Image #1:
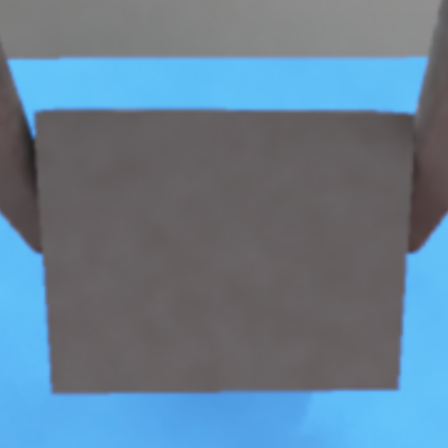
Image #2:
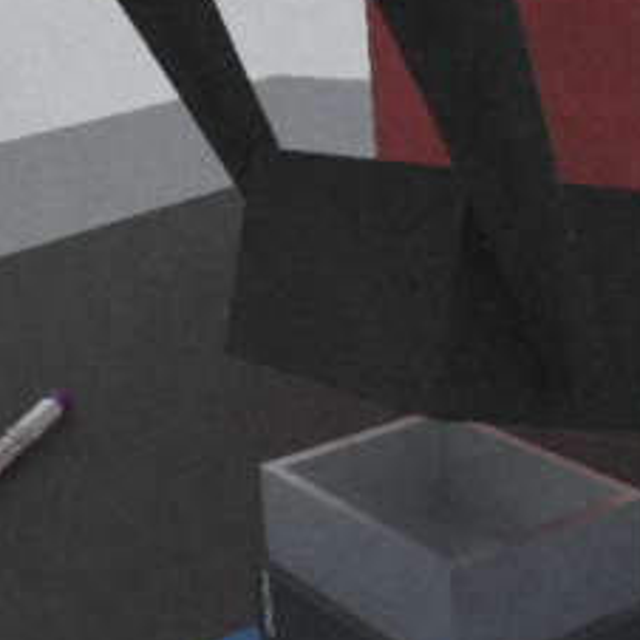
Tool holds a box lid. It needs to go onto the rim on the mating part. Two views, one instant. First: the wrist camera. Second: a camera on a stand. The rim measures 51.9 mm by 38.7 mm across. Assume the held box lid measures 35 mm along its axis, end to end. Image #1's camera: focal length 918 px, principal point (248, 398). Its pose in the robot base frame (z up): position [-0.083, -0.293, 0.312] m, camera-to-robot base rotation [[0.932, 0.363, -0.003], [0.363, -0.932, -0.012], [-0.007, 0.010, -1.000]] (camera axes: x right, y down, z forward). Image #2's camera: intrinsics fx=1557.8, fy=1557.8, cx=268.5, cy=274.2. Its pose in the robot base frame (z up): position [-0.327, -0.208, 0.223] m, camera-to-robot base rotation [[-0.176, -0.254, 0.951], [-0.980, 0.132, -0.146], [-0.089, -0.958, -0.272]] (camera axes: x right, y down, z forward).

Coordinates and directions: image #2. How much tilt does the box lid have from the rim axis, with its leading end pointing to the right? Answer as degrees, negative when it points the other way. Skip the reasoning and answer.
-12.0

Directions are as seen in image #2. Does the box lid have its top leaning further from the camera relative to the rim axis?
Yes

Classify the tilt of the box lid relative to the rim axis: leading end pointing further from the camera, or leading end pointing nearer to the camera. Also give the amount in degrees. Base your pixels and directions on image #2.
13.7° nearer

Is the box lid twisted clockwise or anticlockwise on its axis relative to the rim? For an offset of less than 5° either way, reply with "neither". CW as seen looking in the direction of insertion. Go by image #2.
neither

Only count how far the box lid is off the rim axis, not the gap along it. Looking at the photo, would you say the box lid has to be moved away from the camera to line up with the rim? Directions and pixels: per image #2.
No

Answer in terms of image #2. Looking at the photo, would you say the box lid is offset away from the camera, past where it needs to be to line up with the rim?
Yes

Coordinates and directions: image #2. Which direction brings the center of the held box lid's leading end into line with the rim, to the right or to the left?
Right

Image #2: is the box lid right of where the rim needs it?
no
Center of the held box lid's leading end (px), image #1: (220, 228)
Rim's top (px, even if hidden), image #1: (210, 239)
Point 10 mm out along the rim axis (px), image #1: (207, 231)
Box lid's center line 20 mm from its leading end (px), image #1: (223, 244)
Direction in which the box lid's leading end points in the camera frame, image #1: [-0.06, -0.31, 0.95]
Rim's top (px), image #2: (445, 479)
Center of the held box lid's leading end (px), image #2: (431, 389)
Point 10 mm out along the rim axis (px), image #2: (441, 421)
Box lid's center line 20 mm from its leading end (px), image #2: (449, 265)
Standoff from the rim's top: 0.014 m
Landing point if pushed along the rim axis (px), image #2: (436, 473)
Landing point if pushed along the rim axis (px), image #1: (223, 240)
